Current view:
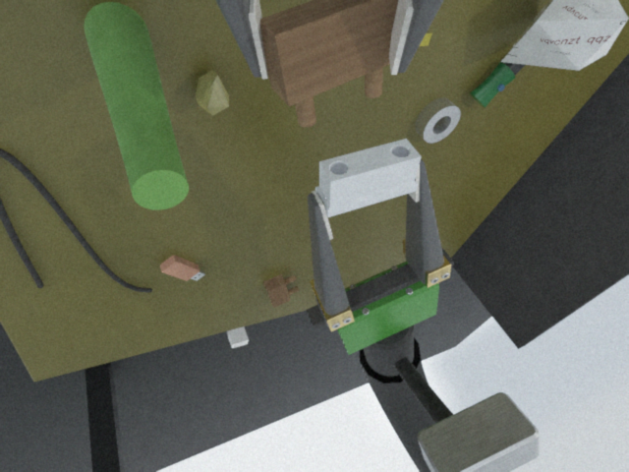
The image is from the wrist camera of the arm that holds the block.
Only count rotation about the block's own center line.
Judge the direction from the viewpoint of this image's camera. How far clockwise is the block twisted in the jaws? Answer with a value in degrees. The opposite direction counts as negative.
-28
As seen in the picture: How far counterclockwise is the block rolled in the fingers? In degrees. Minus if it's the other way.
28
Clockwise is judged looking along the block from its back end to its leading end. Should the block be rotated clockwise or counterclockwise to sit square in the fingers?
clockwise
